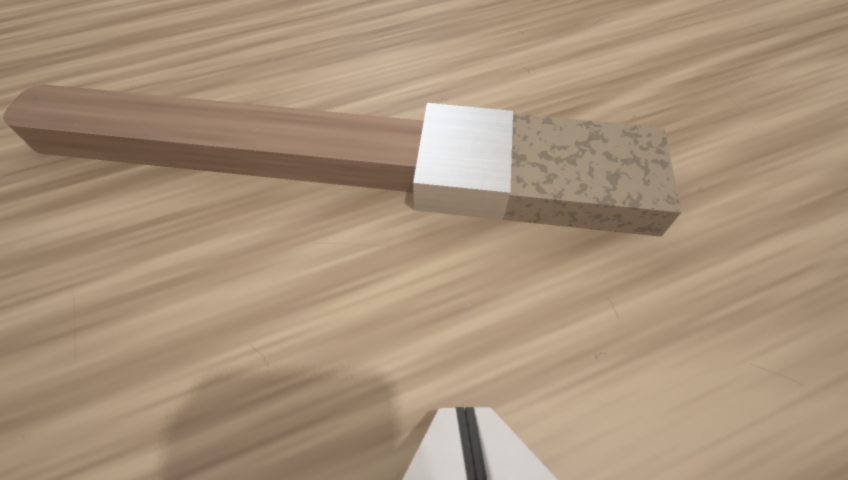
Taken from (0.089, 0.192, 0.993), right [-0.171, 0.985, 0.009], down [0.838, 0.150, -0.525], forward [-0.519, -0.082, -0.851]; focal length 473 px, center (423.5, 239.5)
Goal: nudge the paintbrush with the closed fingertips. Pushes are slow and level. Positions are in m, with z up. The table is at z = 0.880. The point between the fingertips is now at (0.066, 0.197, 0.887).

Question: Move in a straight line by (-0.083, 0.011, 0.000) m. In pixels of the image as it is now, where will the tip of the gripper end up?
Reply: (533, 140)

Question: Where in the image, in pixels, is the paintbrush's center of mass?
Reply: (374, 151)

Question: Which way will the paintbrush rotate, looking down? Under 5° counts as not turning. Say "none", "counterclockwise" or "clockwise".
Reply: counterclockwise
